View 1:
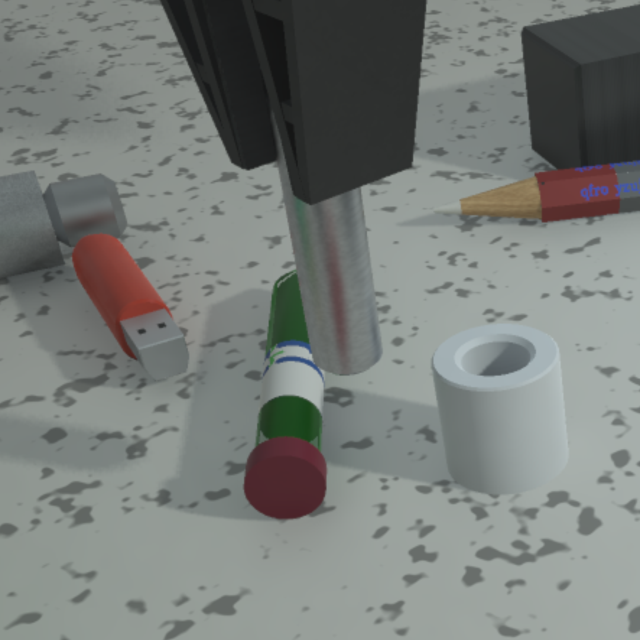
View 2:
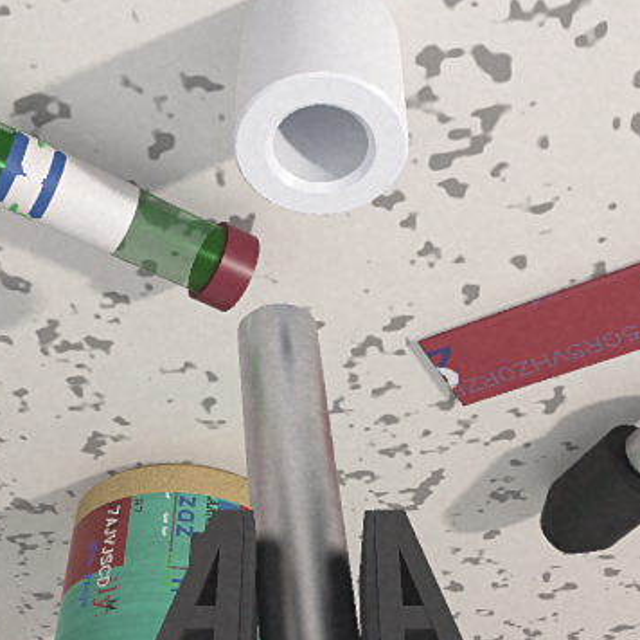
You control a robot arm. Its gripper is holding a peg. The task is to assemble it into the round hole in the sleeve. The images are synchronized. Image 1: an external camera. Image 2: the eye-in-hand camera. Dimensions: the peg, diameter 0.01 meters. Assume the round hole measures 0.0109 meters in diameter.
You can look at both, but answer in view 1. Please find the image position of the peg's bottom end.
[348, 359]
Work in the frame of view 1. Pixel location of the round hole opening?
[495, 354]
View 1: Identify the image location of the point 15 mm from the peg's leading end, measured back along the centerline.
[334, 271]
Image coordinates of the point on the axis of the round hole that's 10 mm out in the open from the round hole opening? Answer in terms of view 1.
[488, 297]
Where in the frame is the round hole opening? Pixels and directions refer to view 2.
[320, 149]
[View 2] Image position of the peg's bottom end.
[276, 325]
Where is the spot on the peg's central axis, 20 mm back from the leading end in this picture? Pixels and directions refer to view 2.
[290, 457]
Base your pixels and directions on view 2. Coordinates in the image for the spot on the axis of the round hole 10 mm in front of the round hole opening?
[321, 208]
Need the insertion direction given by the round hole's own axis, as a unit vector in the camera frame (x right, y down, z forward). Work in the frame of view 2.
[0.00, -0.77, 0.64]
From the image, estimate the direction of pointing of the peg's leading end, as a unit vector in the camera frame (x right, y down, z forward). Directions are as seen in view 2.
[-0.10, -0.77, 0.63]
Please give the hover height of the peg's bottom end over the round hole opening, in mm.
6.8 mm
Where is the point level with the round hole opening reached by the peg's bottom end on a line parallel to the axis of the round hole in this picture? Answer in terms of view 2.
[277, 286]
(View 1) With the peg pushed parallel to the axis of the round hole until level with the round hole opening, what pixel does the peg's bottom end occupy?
[356, 397]
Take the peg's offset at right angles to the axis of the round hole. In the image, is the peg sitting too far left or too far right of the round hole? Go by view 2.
Left
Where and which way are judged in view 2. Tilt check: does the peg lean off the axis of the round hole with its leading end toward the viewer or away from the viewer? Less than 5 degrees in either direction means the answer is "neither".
neither
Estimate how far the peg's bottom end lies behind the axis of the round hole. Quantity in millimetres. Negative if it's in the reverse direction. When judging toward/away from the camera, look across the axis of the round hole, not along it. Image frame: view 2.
22.0
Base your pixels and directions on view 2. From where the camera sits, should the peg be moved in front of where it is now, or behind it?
in front
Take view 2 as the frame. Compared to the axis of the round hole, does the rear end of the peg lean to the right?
yes
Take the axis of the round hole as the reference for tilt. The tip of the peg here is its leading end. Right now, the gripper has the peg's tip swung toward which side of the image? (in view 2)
Left
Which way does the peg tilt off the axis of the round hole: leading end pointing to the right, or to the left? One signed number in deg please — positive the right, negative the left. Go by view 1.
-2
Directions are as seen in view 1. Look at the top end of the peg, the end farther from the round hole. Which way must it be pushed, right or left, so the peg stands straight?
Left
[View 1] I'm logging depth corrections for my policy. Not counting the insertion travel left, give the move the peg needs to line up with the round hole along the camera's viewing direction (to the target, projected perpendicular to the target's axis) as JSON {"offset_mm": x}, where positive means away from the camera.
{"offset_mm": 6.8}
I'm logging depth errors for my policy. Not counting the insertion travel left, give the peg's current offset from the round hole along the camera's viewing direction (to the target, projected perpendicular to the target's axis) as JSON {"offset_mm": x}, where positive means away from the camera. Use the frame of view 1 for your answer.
{"offset_mm": -6.8}
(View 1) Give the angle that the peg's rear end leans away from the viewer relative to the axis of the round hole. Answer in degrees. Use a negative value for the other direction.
-5
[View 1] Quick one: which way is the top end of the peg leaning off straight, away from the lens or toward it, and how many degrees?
Toward the lens, 5°
